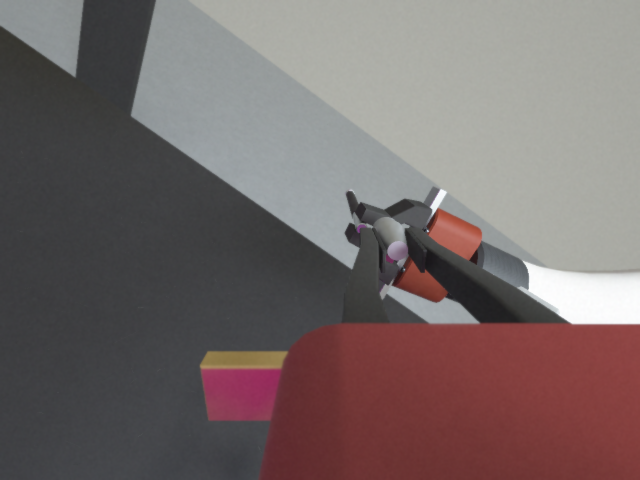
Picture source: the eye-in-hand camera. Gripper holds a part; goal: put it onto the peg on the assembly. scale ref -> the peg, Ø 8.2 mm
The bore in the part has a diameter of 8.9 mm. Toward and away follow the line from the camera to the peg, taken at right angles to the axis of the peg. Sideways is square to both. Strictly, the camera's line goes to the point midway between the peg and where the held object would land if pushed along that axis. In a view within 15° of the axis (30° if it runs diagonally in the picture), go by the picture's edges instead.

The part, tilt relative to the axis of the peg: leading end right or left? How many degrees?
0°

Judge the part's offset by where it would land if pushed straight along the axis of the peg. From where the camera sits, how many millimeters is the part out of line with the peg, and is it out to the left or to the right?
14.1 mm, to the right

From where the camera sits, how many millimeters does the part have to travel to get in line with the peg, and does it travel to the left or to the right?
14.1 mm, to the left
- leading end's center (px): [385, 229]
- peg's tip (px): [362, 229]
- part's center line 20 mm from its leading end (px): [390, 239]
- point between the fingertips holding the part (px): [389, 237]
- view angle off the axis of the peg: 17°
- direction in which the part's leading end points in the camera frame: [0.00, -0.31, 0.95]
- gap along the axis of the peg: 10.4 mm
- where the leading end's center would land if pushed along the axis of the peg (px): [382, 225]
